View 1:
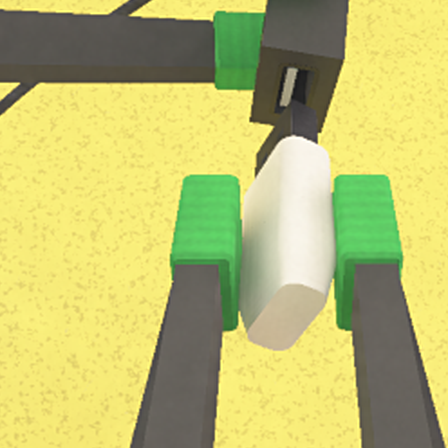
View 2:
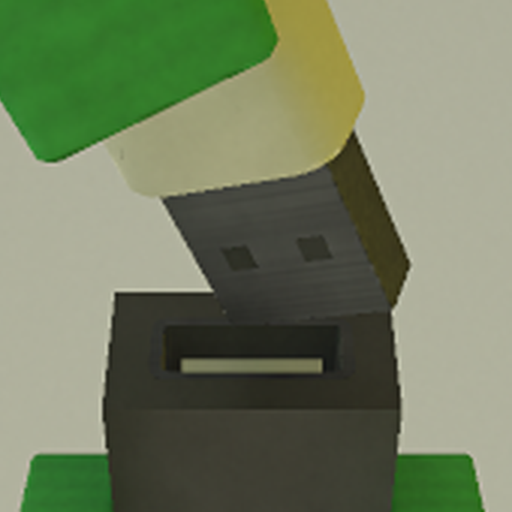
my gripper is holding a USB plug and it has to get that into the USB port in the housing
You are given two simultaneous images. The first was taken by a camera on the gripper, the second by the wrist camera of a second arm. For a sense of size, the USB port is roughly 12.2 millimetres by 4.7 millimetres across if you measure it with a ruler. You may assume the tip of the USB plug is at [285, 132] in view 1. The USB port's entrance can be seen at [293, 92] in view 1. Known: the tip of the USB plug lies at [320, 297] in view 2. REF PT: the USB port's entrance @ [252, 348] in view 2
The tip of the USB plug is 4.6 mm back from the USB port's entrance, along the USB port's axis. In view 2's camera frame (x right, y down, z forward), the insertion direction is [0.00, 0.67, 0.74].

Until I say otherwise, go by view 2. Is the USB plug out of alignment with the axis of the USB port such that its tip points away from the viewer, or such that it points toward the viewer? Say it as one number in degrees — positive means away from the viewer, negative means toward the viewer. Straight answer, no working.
-1

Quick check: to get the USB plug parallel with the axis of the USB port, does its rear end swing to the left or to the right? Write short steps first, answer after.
Tip at [320, 297]
10 mm back along its center line: [259, 174]
If it were straight, that would be at [327, 165]
The difference has a component of 67.0 px to the left
At about 16.63 px/mm, that's 67.0 / 16.63 = 4.0 mm
Its rear end leans asin(4.0 / 10) = 24° that way, so its tip points to the right
So: right

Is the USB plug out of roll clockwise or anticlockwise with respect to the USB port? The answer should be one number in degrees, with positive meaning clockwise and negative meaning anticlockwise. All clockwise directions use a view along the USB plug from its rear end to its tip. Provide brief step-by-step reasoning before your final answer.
Across its tip, its midline runs from [242, 306] to [404, 288]
Matched to the USB port, that would run from [237, 326] to [407, 267]
So it's rolled about 20° clockwise
So: 20

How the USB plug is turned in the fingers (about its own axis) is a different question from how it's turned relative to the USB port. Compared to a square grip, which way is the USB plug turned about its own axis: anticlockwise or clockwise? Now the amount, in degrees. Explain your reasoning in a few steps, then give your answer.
Across its tip, its midline runs from [242, 306] to [404, 288]
Square in the fingers, that would run from [237, 335] to [405, 259]
So it's rolled about 29° clockwise
So: clockwise, 29°

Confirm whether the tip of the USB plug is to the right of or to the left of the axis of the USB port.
right

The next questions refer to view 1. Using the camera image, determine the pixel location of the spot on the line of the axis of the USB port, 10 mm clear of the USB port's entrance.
[287, 146]

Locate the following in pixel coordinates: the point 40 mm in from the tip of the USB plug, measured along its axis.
[286, 317]

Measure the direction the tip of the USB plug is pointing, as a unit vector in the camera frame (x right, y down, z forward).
[-0.02, -0.63, 0.78]

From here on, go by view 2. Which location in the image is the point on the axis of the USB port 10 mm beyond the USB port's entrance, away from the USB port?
[252, 226]

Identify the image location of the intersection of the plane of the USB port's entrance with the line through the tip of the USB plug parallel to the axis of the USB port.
[318, 350]

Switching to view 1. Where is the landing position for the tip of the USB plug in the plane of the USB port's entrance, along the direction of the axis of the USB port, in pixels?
[288, 109]

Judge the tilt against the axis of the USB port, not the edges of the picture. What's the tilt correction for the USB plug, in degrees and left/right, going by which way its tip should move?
4° right

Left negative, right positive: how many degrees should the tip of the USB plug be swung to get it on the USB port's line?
4°
